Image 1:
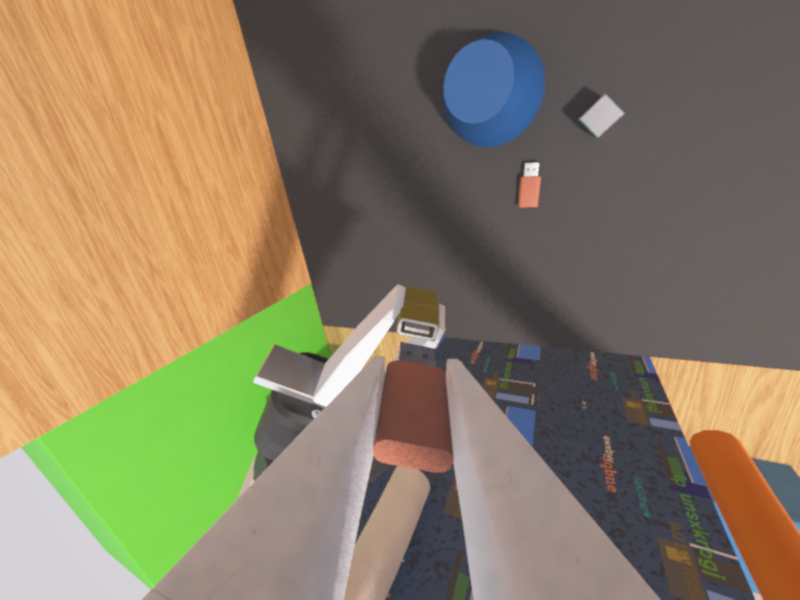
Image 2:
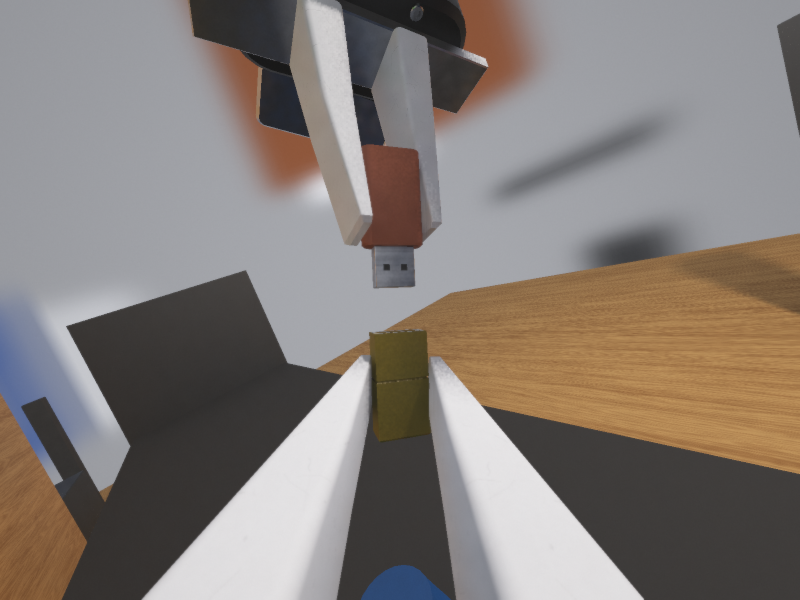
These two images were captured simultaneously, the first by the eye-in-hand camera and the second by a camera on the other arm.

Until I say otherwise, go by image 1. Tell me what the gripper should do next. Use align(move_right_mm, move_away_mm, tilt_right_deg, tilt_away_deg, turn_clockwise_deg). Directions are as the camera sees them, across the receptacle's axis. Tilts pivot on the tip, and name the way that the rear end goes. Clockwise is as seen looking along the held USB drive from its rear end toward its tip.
align(0.3, 0.1, 0, 0, 0)
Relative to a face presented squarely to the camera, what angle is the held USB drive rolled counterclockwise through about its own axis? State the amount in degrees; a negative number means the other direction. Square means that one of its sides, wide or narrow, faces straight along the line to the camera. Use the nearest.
-10
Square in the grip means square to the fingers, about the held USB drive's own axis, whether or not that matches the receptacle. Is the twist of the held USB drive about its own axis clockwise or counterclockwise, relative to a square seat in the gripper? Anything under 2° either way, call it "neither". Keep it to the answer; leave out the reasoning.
Clockwise
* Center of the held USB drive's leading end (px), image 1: [416, 349]
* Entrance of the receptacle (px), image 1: [417, 329]
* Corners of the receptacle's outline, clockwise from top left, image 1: [402, 320], [435, 327], [432, 338], [399, 332]
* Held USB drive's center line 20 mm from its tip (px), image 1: [414, 391]
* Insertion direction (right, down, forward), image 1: [0.08, -0.43, 0.90]
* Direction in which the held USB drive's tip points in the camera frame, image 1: [0.07, -0.44, 0.90]
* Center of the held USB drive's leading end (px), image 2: [394, 287]
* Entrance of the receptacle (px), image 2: [397, 331]
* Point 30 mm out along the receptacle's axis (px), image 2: [392, 230]
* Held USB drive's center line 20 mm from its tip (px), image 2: [391, 220]
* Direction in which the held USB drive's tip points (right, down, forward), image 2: [0.04, 1.00, -0.04]
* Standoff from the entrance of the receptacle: 13.0 mm
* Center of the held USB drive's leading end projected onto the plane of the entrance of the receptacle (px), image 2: [396, 331]
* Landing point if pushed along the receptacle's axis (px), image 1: [416, 329]
